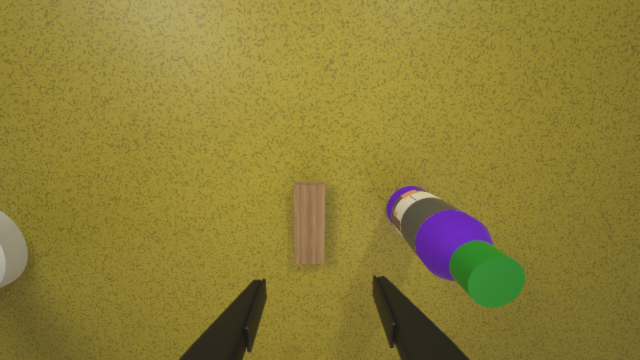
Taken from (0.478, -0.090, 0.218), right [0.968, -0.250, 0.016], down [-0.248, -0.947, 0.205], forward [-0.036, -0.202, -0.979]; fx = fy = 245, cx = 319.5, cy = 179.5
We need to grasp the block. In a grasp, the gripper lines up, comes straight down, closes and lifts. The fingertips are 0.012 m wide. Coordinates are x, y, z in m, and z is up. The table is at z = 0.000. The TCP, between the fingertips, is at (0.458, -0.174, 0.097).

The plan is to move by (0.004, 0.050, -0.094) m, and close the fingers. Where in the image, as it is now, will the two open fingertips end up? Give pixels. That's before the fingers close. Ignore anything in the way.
(275, 171) and (341, 169)

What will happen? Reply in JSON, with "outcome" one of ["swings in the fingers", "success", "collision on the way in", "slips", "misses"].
{"outcome": "misses"}

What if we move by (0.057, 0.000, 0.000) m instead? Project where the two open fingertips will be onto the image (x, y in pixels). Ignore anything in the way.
(366, 263) and (473, 261)

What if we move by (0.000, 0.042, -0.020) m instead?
(252, 206) and (350, 203)

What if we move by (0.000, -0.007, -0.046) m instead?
(281, 256) and (360, 254)
